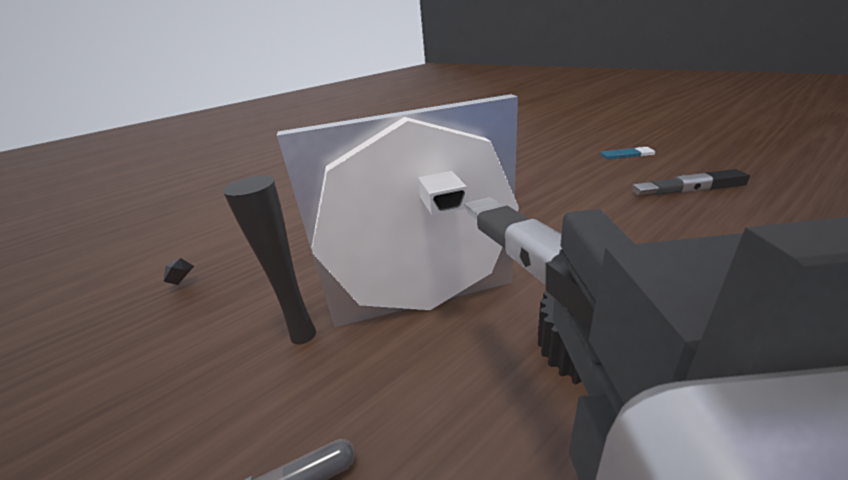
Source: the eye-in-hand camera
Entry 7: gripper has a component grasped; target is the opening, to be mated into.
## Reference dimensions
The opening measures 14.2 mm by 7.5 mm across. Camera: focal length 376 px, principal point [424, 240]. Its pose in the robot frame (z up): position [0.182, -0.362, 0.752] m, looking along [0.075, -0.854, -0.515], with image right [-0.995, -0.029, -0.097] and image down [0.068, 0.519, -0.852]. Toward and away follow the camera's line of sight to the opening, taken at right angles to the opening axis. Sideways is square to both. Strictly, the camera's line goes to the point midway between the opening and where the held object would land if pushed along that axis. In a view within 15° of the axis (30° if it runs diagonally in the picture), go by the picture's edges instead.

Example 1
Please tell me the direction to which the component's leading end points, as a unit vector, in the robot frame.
[0.34, -0.93, -0.11]
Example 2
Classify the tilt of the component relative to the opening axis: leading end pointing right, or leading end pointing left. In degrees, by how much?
6° left
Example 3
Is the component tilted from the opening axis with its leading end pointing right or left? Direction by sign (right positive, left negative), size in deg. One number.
-6
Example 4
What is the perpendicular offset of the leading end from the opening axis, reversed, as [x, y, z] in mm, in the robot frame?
[8.6, 2.5, -0.3]
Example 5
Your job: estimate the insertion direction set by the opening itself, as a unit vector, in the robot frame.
[0.28, -0.96, 0.00]
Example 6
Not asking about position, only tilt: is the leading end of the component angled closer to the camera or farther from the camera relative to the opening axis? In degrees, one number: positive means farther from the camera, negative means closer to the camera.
3
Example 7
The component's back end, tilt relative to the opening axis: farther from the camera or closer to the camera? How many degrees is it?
3° closer
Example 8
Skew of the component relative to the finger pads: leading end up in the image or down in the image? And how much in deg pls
6° down
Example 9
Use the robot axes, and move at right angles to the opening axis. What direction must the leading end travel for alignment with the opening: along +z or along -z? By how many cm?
0.0 cm
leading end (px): [477, 206]
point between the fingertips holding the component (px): [574, 269]
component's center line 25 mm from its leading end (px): [506, 226]
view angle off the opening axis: 30°
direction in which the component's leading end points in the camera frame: [-0.30, -0.37, 0.88]
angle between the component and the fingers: 17°
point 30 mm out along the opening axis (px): [473, 231]
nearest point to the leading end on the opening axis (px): [457, 211]
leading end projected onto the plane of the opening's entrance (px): [468, 196]
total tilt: 7°
